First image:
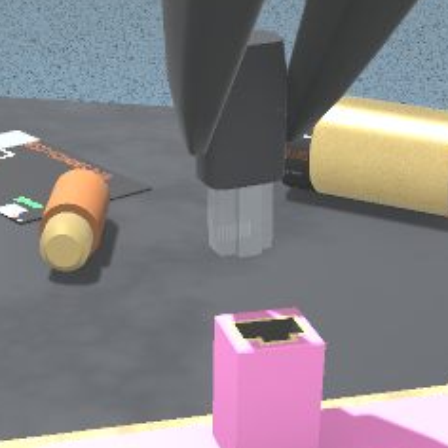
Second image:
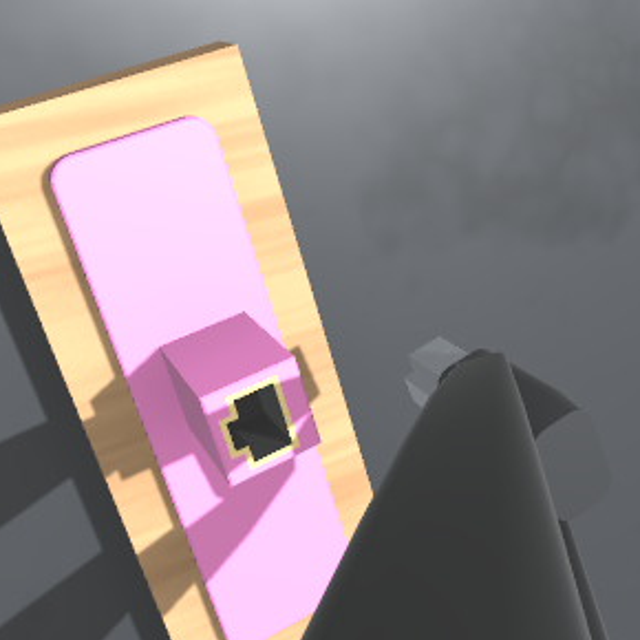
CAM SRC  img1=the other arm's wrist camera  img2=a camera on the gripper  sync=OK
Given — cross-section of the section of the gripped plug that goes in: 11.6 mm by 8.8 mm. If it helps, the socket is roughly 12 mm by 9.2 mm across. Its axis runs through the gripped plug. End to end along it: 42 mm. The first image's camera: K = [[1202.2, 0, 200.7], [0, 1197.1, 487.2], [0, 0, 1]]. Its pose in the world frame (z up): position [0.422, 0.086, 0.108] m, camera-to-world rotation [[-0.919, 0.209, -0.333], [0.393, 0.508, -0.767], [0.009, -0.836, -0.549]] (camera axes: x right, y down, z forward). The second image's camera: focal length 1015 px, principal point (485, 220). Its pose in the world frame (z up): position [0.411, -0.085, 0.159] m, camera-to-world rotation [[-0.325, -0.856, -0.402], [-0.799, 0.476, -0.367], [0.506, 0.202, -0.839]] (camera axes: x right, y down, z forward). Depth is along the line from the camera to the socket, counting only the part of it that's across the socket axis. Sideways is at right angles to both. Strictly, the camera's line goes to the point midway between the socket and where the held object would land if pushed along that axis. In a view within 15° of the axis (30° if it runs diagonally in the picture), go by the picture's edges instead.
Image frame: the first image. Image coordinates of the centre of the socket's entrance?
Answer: (268, 328)

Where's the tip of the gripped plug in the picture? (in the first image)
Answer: (240, 247)

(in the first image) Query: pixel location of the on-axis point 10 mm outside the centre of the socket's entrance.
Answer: (271, 279)

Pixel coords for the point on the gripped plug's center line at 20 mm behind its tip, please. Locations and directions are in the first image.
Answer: (240, 153)

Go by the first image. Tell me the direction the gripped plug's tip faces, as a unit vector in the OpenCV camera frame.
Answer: [0.02, 0.83, 0.56]

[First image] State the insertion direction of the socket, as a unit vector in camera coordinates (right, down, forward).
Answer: [-0.01, 0.84, 0.55]

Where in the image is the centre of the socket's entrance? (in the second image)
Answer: (263, 422)

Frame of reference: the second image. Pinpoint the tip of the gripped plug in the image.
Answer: (434, 372)

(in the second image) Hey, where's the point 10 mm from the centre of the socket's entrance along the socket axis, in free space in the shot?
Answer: (284, 446)

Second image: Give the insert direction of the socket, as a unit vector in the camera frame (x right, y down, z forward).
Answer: [-0.51, -0.20, 0.84]

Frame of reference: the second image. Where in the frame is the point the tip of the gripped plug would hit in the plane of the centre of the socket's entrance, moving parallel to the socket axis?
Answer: (422, 364)

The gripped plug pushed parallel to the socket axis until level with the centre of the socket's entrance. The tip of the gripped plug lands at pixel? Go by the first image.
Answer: (239, 267)

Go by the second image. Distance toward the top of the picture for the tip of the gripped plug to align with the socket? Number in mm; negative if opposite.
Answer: -25

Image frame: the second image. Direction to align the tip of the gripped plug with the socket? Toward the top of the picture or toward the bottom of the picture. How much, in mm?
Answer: 25 mm down

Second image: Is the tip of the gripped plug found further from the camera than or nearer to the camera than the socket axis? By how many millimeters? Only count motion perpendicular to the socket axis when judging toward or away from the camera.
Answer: 16 mm further

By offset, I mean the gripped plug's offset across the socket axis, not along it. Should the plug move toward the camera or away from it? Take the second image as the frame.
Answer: toward

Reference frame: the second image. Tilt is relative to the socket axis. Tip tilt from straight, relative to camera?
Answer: 1.5° away from the camera.

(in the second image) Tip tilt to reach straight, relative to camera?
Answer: 1.5° toward the camera.

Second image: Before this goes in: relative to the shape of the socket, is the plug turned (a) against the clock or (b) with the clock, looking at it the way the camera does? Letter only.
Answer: a
